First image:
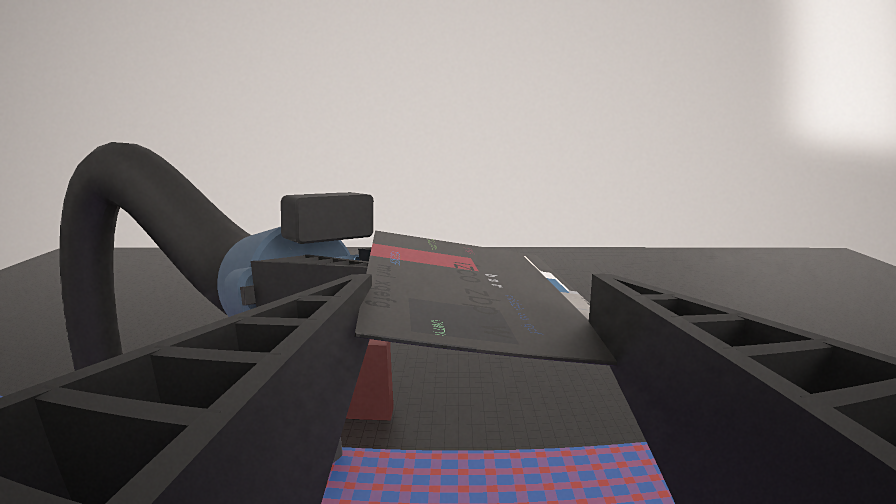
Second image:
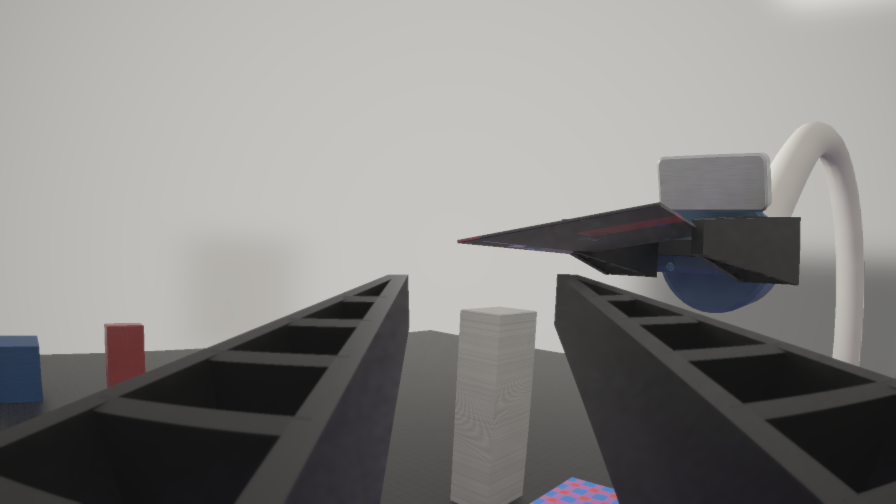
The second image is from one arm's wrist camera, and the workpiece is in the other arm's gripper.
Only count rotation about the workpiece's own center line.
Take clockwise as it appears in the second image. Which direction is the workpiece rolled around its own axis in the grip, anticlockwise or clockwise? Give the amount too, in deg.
Anticlockwise, 10 degrees
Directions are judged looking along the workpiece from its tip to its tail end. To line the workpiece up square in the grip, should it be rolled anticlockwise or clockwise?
Clockwise
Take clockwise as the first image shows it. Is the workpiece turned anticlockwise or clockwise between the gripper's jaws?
Clockwise
